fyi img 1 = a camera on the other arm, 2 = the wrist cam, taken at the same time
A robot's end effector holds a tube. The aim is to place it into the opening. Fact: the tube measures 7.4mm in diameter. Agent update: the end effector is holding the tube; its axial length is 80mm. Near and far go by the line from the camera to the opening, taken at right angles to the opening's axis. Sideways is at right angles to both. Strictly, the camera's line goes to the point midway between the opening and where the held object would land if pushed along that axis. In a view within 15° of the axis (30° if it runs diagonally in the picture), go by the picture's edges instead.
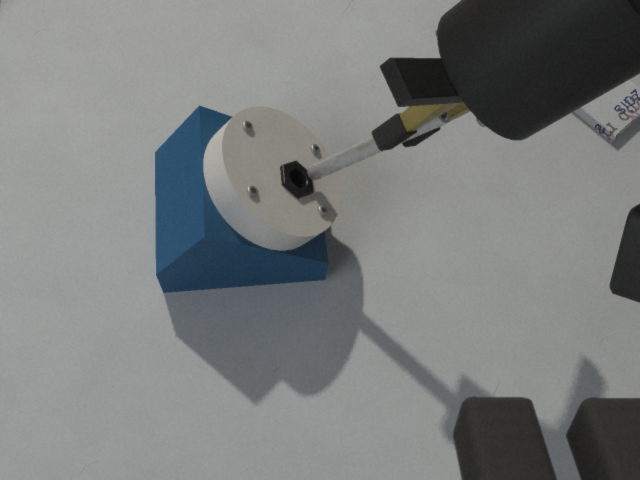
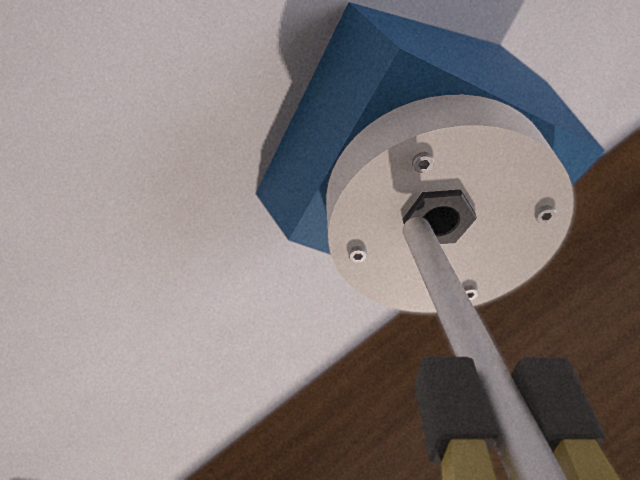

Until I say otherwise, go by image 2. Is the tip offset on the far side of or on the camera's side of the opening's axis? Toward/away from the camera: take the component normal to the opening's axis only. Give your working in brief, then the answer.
Image 2: tip at (416, 229), opening at (440, 221)
Image 1: tip at (313, 173), opening at (298, 178)
Let g be the gap along the axis, d the offset away from image 2's camera, and s the offset to the right in image 2
s ≈ -6.8 mm
In image 2 it looks 0.0 mm out along the axis: 0.66 g + 0.75 d + 0.03 s = 0.0
In image 1 it looks 2.2 mm across the axis (down is positive): -1.0 d + 0.06 s = 2.2
Solving: g = 3.3 mm, d = -2.6 mm
Answer: camera's side

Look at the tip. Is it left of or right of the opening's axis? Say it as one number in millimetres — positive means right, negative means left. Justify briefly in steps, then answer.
Tip at (416, 229), opening at (440, 221)
Gap along the axis ≈ 3.2 mm
Pushed straight in, it lands at (414, 221)
Its miss has a component of 25.4 px left
Scale that way ≈ 3.73 px/mm
Offset = 25.4 / 3.73 = 6.8 mm
Answer: -6.8

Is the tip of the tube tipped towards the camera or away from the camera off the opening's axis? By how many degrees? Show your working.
If it were straight, the tube would be seen about 42° from end-on
It's seen about 33° from end-on
Its rear end leans 42 - 33 = 9° towards the camera, so its tip points away from the camera
Answer: away, 9°

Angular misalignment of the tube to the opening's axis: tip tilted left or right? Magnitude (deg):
left, 6°
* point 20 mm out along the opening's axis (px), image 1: (324, 158)
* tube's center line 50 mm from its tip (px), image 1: (388, 139)
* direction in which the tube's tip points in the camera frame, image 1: [-0.65, 0.22, 0.73]
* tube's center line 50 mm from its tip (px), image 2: (481, 363)
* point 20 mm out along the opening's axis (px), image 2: (456, 273)
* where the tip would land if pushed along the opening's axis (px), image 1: (309, 176)

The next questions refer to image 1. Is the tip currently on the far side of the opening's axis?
yes
